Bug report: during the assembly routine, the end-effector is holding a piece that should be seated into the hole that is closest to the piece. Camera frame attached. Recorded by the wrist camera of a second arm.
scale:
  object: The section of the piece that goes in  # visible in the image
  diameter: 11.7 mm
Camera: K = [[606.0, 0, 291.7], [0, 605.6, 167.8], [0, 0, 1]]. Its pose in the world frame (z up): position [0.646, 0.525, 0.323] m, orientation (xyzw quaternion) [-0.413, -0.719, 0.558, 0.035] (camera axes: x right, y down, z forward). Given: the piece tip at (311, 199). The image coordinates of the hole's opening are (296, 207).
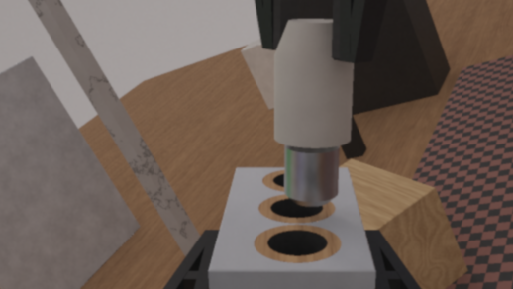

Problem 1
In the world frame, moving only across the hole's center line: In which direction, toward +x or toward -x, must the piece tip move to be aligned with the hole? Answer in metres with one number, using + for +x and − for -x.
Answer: -0.002
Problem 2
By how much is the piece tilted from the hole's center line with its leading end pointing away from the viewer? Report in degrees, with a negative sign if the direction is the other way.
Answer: -1
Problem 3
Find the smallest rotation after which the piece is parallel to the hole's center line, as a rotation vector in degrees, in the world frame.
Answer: [0, 1, 0]
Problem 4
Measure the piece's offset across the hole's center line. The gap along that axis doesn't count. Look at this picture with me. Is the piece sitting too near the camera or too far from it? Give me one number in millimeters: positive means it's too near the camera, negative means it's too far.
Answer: +6 mm
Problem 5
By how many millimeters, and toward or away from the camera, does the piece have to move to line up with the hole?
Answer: 6 mm away from the camera.
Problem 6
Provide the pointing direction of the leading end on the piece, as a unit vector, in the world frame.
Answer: [0.38, -0.21, -0.90]
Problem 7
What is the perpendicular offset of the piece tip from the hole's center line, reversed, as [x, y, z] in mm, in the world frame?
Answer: [-1.7, -6.1, 0.8]
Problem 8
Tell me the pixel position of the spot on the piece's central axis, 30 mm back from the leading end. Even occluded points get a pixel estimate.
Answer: (313, 61)
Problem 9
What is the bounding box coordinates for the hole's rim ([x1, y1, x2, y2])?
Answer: [270, 197, 323, 218]
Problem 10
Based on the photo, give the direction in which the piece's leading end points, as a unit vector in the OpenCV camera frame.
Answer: [-0.01, 0.95, 0.31]
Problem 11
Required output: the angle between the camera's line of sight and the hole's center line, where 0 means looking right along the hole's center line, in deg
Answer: 67°
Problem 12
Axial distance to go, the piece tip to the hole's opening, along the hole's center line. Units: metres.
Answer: 0.004 m
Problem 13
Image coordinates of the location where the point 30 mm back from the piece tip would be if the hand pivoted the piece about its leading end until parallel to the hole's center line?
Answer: (312, 62)
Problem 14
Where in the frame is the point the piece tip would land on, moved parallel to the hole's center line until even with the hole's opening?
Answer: (310, 217)
